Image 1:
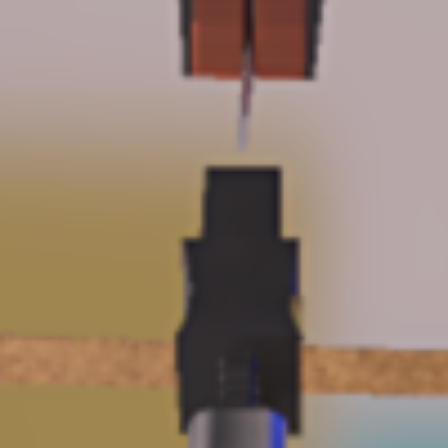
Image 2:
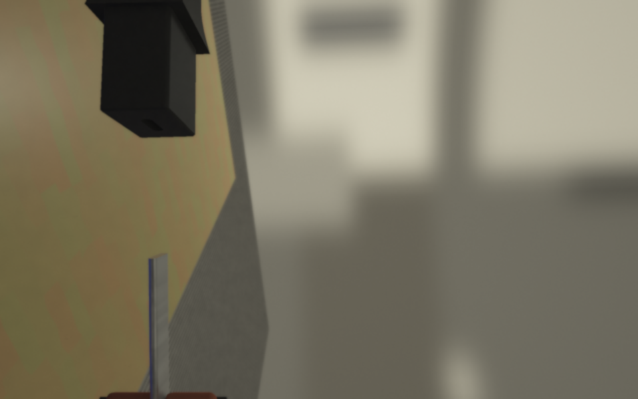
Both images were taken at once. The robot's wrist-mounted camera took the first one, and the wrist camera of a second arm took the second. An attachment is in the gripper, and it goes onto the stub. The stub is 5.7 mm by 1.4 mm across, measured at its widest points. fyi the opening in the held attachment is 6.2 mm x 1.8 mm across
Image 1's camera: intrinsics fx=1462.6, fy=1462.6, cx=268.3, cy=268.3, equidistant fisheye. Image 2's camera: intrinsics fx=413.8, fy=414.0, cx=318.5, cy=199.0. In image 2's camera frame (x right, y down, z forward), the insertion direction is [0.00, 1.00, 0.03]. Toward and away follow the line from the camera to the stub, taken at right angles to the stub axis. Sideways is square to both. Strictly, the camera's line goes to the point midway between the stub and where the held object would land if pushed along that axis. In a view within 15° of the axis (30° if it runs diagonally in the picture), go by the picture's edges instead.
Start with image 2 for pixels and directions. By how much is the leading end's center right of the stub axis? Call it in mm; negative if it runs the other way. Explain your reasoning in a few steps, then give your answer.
Leading end at [152, 125], stub at [158, 255]
Gap along the axis ≈ 21.1 mm
Pushed straight on, it lands at [153, 254]
Its miss has a component of 4.7 px left
Scale that way ≈ 6.61 px/mm
Offset = 4.7 / 6.61 = 0.7 mm
Answer: -0.7

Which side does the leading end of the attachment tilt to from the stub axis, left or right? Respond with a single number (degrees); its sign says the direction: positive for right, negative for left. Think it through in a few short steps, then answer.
Leading end at [152, 125]
10 mm back along its center line: [153, 66]
If it were straight, that would be at [151, 63]
The difference has a component of 2.1 px right
At about 6.62 px/mm, that's 2.1 / 6.62 = 0.3 mm
Its tail end leans asin(0.3 / 10) = 2° that way, so its leading end points left
Answer: -2

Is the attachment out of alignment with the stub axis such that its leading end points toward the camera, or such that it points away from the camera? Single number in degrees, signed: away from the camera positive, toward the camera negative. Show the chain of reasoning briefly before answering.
If it were straight, the attachment would be seen about 98° from end-on
It's seen about 107° from end-on
Its tail end leans 107 - 98 = 9° away from the camera, so its leading end points toward the camera
Answer: -9
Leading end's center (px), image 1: [243, 208]
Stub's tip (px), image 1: [242, 134]
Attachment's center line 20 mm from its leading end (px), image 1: [241, 307]
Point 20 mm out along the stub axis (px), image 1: [235, 198]
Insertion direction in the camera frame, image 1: [0.03, -0.51, 0.86]
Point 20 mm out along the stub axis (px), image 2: [157, 131]
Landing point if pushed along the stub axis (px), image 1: [249, 138]
